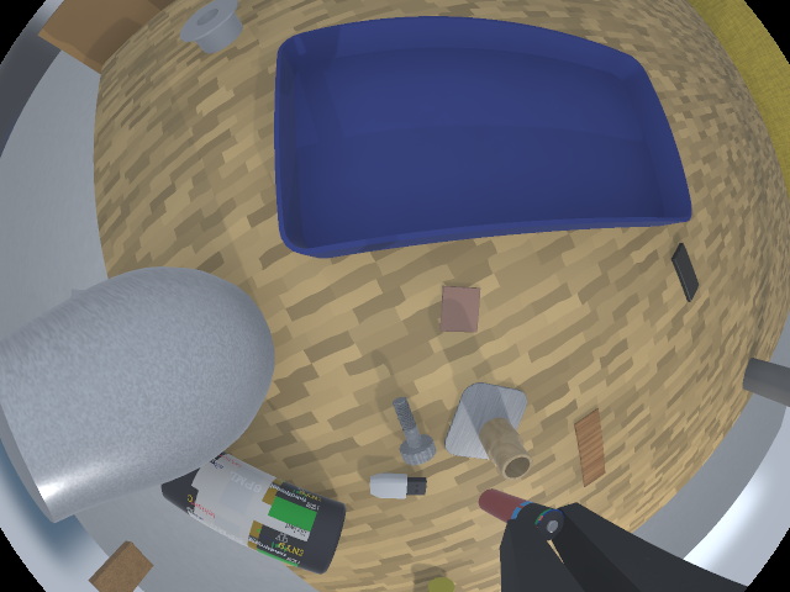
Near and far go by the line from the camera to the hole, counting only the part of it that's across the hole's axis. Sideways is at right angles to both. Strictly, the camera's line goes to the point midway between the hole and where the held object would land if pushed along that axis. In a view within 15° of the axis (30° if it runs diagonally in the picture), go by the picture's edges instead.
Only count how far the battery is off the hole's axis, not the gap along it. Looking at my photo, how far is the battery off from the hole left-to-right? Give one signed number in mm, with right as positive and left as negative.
-17.7 mm
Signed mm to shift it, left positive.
-17.7 mm
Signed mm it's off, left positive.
17.7 mm
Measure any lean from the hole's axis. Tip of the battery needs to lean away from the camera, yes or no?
No
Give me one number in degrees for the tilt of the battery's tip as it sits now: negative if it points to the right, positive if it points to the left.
+20°
